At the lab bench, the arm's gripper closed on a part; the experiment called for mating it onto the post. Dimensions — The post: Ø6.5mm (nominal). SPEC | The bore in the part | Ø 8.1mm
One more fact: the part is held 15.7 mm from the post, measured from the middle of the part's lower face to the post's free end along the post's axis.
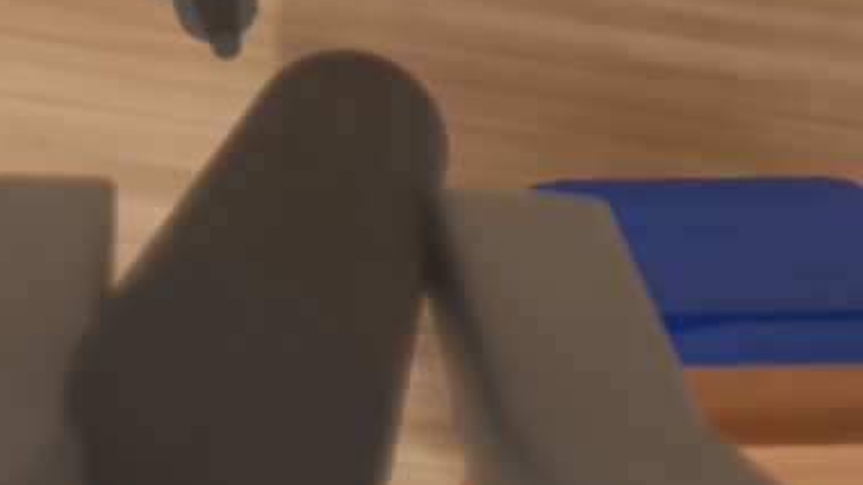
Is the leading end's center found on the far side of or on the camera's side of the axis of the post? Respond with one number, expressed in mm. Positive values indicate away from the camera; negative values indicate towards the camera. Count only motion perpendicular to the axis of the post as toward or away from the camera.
1.8
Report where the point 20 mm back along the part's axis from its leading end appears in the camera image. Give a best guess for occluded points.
[299, 254]
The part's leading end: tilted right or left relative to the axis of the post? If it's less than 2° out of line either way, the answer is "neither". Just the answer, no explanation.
Right
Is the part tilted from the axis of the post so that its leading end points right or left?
Right
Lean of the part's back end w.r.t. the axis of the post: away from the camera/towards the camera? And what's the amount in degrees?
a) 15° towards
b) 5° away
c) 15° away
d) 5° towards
a
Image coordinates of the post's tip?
[227, 46]
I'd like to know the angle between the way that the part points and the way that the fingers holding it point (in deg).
17
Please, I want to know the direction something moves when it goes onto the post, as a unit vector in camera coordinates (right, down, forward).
[-0.02, -0.36, 0.93]
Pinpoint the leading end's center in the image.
[345, 148]
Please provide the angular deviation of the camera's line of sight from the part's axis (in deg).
15
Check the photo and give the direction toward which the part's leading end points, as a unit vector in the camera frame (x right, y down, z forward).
[0.24, -0.18, 0.95]
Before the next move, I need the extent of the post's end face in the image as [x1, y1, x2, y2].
[212, 32, 241, 60]
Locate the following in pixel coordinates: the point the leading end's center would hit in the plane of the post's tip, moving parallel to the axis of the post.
[308, 48]
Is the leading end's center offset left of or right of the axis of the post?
Right
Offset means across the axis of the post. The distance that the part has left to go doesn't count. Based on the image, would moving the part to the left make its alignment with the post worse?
No
